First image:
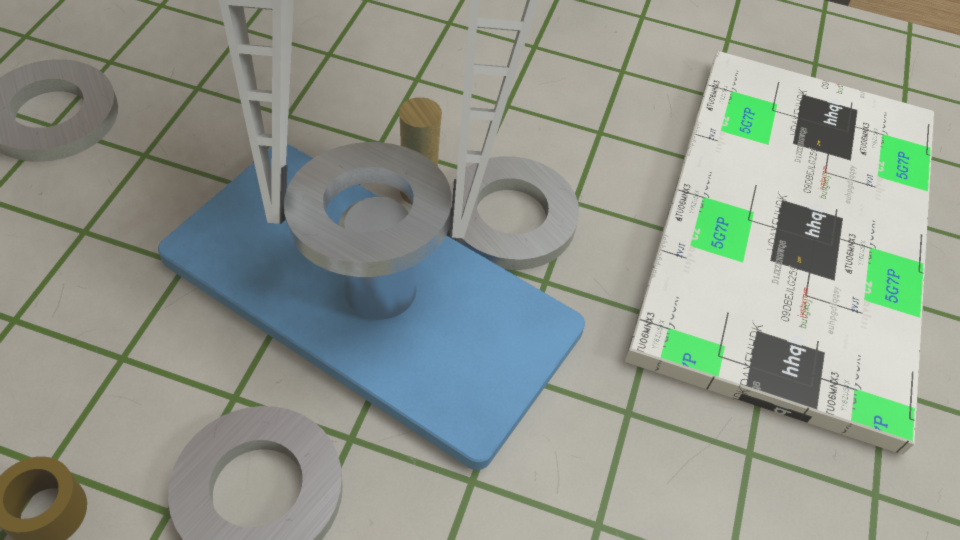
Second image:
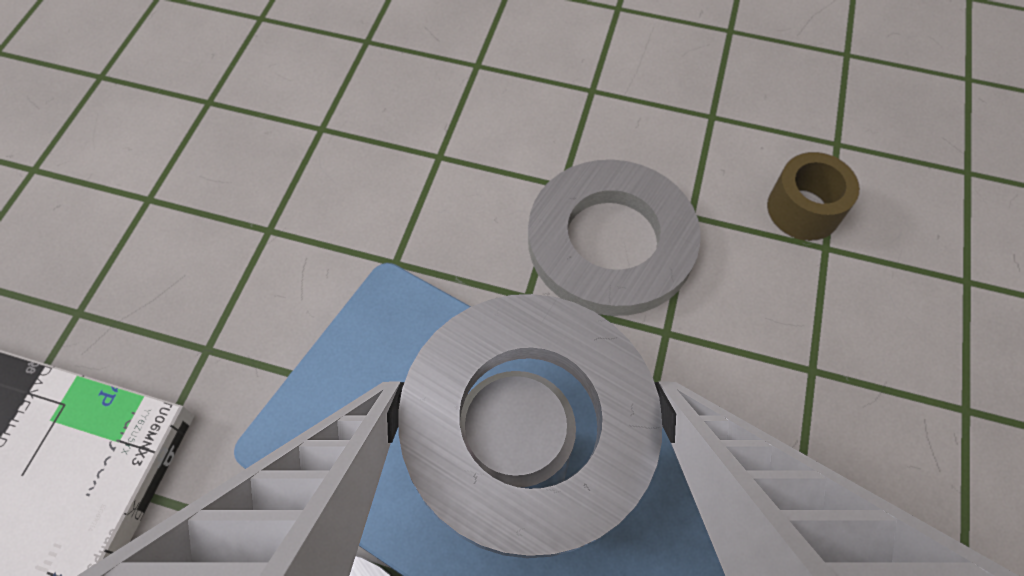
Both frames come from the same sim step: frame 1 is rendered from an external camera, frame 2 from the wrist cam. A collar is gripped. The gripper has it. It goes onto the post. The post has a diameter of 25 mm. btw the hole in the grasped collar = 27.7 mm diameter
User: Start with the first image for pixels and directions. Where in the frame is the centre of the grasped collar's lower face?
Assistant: (369, 214)
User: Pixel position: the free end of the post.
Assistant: (378, 222)
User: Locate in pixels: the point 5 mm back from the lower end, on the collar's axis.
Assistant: (368, 202)
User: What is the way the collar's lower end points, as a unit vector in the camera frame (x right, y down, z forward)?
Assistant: [-0.03, 0.64, 0.77]
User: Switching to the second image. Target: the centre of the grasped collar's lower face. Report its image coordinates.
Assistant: (528, 424)
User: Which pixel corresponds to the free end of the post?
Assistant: (515, 424)
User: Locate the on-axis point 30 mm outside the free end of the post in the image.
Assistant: (516, 371)
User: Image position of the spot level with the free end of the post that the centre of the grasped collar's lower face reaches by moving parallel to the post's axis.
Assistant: (528, 428)
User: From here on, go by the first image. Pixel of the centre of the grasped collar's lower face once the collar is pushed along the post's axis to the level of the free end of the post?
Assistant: (370, 220)
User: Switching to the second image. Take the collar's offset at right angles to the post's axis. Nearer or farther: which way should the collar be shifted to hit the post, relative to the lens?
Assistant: Farther
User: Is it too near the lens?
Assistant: Yes
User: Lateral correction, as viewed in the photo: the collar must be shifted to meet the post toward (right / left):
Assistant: Left
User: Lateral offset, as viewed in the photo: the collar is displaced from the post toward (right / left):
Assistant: Right
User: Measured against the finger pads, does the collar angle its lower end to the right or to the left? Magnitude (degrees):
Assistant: 2 degrees left
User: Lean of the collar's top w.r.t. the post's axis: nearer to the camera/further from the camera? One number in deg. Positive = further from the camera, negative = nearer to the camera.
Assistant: -4
